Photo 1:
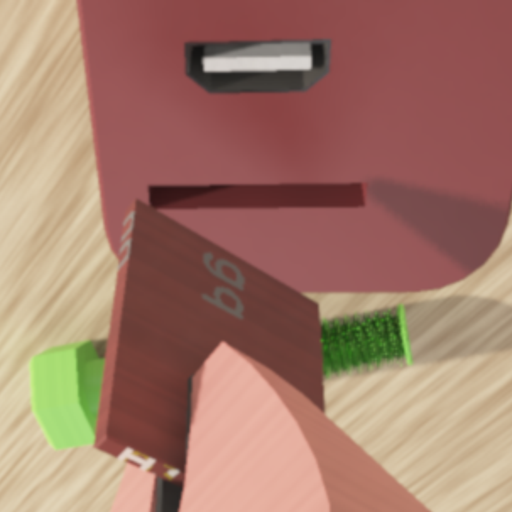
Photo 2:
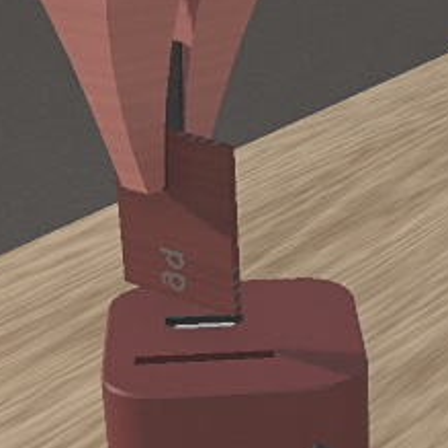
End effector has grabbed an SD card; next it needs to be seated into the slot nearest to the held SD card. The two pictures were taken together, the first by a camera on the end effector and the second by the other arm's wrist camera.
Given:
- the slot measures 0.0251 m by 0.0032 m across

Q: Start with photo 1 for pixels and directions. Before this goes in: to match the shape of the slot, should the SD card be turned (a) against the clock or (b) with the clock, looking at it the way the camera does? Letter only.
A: a
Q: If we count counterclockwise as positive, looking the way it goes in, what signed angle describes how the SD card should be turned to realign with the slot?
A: 36.9°
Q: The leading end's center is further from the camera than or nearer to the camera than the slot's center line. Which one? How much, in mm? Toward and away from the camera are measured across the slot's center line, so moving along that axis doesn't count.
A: Further, 0.3 mm
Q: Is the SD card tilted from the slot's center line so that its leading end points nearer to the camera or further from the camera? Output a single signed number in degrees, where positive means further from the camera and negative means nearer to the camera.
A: -5.3
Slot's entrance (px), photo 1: (256, 196)
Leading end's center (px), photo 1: (226, 258)
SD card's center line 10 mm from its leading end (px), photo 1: (224, 322)
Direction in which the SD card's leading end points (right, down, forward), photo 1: [0.04, -0.77, 0.64]
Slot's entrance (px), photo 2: (204, 357)
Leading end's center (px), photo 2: (182, 297)
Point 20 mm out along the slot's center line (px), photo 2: (198, 255)
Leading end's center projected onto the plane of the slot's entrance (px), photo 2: (186, 358)
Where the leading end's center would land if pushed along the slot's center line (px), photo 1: (228, 197)
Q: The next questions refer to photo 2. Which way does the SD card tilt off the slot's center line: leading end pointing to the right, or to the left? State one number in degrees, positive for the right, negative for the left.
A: 0.0
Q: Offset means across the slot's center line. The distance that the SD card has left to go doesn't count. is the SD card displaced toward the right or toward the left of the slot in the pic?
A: toward the left
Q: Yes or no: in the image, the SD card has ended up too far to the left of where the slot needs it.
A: Yes
